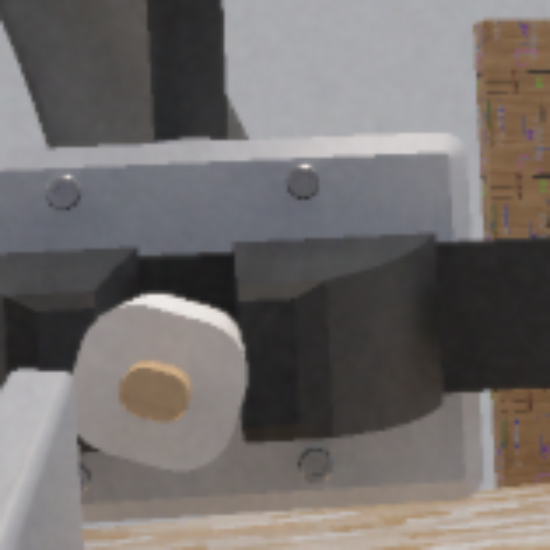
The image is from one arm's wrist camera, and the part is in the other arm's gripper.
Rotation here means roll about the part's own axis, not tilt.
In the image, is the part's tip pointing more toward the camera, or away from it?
Toward

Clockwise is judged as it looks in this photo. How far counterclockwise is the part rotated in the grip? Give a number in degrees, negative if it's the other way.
-19

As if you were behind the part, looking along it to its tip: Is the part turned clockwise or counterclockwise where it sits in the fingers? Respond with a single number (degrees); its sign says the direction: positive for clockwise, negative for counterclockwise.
-19
